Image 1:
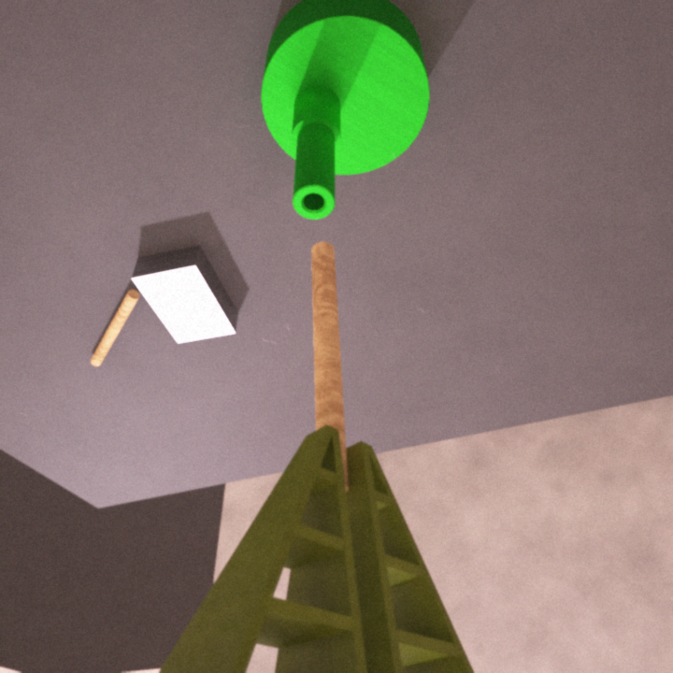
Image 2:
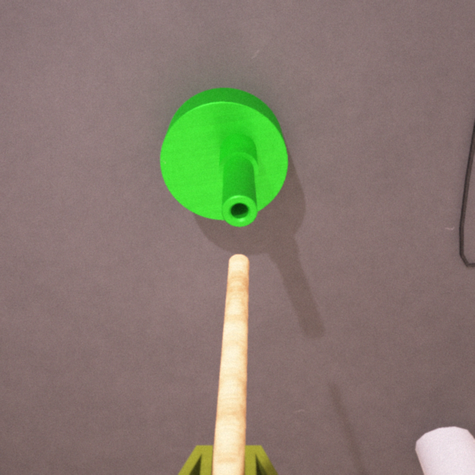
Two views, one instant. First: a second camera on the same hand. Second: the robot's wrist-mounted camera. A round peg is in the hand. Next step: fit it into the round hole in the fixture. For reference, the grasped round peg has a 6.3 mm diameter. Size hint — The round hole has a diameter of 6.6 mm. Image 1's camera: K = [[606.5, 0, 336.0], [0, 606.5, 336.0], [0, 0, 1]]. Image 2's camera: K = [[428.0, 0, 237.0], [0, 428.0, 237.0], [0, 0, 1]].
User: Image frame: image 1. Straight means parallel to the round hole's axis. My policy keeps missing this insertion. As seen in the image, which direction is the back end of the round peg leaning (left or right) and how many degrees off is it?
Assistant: Right, 2 degrees
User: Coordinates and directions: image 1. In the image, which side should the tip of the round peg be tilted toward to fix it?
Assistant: Right
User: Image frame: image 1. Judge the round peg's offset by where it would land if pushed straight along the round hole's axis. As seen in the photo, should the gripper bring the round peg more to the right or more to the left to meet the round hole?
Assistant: It should bring it more to the left.
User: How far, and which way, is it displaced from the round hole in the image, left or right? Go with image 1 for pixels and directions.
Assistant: 3.0 mm right
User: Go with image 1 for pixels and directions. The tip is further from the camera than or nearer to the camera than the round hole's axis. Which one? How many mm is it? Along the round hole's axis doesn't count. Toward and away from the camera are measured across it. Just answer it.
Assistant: nearer, 2.9 mm
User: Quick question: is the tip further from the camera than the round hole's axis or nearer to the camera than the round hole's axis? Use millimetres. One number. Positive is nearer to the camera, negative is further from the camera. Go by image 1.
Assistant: 2.9
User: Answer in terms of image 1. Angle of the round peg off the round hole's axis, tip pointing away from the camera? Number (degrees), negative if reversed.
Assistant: -1
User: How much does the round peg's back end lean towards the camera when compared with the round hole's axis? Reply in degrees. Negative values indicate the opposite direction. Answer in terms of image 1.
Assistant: -1
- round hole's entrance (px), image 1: (313, 203)
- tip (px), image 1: (322, 250)
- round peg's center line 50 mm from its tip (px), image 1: (329, 402)
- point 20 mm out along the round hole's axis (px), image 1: (312, 247)
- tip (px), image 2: (239, 262)
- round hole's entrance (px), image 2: (239, 212)
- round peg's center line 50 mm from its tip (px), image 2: (231, 401)
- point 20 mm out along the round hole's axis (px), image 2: (240, 243)
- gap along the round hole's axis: 24.4 mm
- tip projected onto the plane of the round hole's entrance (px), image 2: (238, 221)
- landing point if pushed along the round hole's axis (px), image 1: (323, 196)
